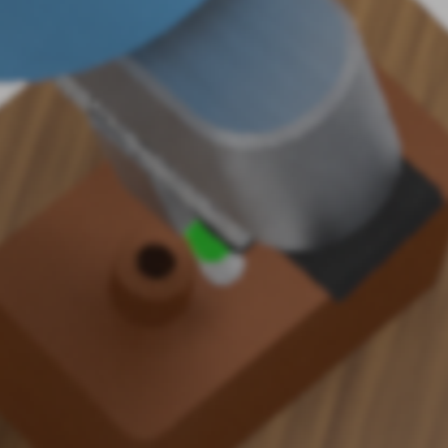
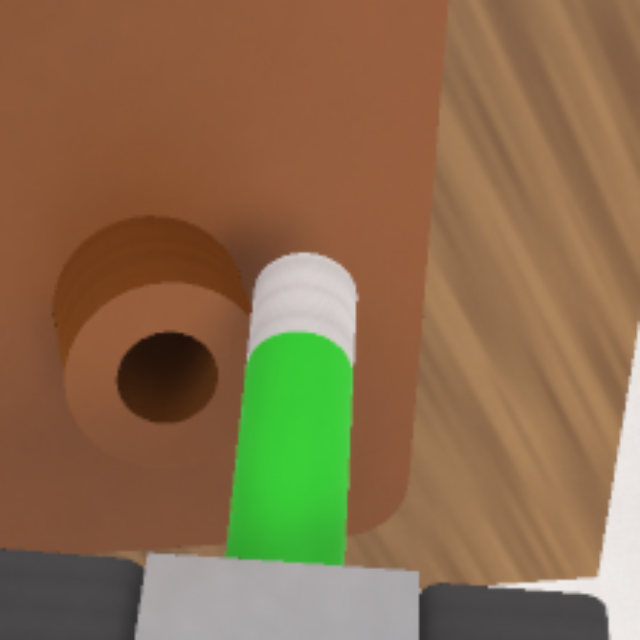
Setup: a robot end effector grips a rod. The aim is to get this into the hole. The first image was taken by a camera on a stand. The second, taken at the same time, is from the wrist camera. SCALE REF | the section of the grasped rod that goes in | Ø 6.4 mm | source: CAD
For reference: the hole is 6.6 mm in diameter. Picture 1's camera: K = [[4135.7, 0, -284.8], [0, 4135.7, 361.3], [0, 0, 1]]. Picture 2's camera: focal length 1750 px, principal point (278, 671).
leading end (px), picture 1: (223, 265)
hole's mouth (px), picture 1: (155, 261)
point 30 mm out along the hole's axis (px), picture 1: (171, 175)
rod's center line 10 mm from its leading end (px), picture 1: (209, 238)
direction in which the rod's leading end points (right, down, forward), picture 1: [0.32, 0.41, 0.86]
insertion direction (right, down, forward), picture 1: [0.01, 0.41, 0.91]
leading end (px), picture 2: (305, 295)
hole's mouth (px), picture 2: (167, 378)
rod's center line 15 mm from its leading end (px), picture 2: (292, 458)
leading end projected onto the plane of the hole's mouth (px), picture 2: (298, 278)
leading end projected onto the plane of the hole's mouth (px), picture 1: (221, 272)
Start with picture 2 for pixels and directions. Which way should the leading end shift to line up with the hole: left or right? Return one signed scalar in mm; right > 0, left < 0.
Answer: -10
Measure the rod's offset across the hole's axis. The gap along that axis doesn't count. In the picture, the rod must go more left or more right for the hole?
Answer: More left
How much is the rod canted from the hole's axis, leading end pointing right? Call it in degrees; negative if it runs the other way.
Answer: +16
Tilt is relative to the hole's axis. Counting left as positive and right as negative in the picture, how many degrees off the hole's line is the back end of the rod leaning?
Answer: 16°
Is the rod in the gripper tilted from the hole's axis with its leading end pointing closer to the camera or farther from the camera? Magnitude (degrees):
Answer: 9° closer
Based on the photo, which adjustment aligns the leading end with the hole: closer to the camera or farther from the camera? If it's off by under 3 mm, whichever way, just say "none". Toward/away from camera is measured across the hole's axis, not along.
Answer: farther
